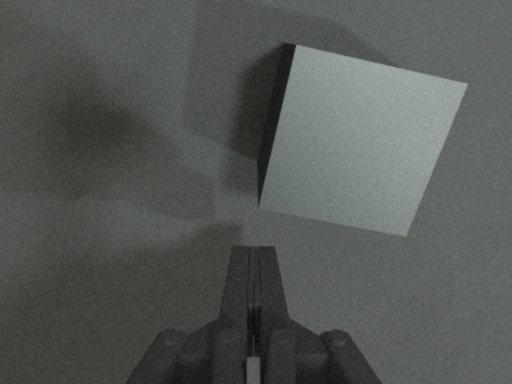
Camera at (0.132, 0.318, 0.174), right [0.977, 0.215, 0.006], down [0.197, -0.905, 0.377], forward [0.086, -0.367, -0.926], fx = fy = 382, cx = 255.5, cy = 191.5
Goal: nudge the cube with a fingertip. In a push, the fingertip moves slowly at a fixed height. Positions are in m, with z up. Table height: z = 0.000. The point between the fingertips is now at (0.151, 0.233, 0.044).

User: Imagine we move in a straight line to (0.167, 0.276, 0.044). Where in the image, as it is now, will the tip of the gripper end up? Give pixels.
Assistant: (321, 179)

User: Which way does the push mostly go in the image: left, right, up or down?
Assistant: up

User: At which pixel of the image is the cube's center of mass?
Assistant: (339, 131)

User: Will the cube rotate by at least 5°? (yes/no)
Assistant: no

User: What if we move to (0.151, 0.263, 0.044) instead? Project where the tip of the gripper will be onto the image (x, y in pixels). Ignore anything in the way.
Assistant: (270, 202)

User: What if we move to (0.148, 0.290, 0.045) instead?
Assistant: (282, 131)

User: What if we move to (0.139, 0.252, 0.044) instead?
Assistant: (235, 223)

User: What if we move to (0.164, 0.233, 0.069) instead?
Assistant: (291, 317)

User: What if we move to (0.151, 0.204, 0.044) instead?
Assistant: (239, 324)

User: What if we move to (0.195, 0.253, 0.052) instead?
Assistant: (382, 257)

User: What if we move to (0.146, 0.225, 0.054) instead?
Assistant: (237, 299)
